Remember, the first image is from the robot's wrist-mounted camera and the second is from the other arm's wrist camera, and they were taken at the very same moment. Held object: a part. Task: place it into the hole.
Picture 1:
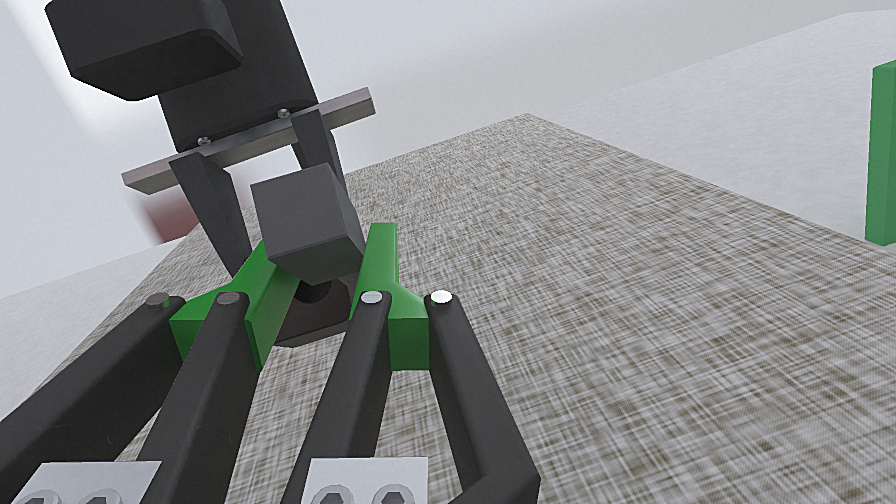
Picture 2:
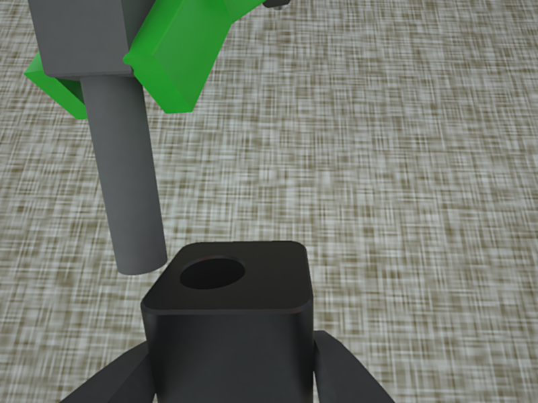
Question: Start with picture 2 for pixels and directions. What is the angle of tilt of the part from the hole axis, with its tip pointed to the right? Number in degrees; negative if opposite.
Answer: 0
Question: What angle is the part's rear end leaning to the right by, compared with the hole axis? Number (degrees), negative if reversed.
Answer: 0
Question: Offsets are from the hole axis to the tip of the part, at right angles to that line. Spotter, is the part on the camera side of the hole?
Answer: No
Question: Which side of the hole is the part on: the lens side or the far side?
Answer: the far side
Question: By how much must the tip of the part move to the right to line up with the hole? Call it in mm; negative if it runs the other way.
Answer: 16.8
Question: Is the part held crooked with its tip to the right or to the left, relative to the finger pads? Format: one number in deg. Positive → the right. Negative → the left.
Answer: -1
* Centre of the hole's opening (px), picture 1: (308, 281)
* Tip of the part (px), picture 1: (361, 276)
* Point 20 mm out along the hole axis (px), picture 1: (292, 271)
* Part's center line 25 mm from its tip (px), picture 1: (349, 262)
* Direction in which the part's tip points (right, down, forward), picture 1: [0.00, 0.22, 0.97]
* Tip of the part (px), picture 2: (143, 263)
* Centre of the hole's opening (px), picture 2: (212, 270)
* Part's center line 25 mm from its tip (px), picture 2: (127, 171)
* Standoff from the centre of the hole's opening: 0.1 mm
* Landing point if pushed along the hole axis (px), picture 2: (143, 263)
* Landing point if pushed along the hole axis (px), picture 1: (361, 276)
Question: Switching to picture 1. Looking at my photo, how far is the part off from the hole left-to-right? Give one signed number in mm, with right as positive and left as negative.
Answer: +20.1 mm
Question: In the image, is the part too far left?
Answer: No
